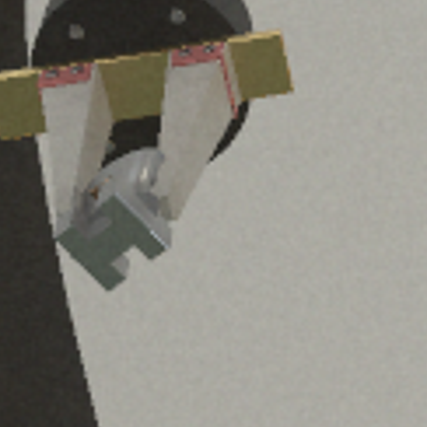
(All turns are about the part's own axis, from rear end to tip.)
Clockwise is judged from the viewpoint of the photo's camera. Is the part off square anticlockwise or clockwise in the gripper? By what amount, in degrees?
28.0° anticlockwise
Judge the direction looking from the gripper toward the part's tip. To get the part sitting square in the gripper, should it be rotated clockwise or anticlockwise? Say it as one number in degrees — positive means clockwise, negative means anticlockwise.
-28.0
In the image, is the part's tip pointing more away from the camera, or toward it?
toward
